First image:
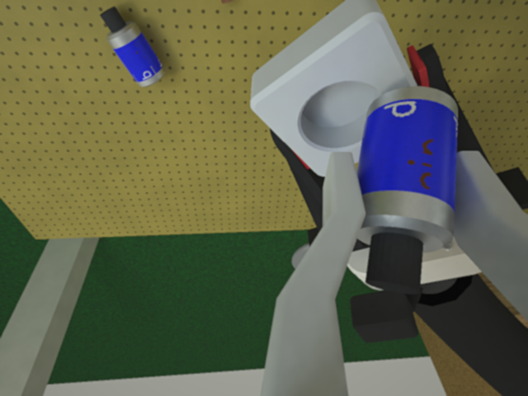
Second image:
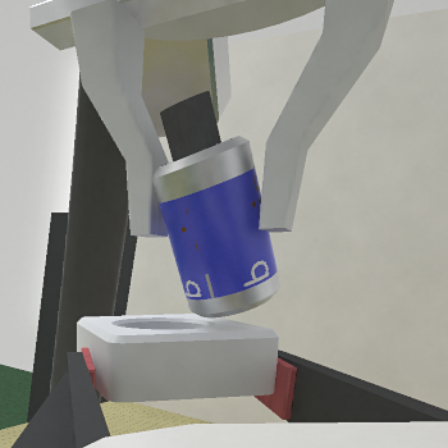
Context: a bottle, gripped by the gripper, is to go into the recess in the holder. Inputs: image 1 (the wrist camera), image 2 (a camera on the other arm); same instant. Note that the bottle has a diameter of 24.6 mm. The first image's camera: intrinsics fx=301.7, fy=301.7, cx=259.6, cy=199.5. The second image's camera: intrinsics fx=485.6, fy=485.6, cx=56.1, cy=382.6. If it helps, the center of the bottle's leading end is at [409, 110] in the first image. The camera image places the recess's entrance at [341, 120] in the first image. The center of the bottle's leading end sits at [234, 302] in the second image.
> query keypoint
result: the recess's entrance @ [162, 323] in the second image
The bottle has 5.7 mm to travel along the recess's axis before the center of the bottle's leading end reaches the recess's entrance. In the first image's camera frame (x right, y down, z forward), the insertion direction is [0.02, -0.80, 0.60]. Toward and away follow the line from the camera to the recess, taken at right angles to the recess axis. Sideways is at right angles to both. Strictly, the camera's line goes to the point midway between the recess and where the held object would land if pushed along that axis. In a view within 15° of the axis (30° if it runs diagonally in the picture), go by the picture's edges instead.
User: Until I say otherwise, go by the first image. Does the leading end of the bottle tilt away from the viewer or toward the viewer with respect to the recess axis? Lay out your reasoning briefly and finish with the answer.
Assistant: If it were straight, the bottle would be seen about 43° from end-on
It's seen about 51° from end-on
Its back end leans 51 - 43 = 8° away from the viewer, so its leading end points toward the viewer
Final answer: toward
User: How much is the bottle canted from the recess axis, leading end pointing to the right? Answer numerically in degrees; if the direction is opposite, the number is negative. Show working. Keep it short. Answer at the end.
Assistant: Leading end at [409, 110]
50 mm back along its center line: [392, 274]
If it were straight, that would be at [477, 263]
The difference has a component of 83.2 px to the left
At about 4.95 px/mm, that's 83.2 / 4.95 = 16.8 mm
Its back end leans asin(16.8 / 50) = 20° that way, so its leading end points to the right
Final answer: 20
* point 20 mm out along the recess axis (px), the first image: [350, 163]
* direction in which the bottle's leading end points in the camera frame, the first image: [0.25, -0.91, 0.34]
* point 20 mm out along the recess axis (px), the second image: [164, 251]
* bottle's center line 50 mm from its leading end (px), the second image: [187, 116]
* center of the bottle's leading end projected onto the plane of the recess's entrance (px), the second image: [233, 322]
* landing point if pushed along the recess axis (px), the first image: [404, 99]
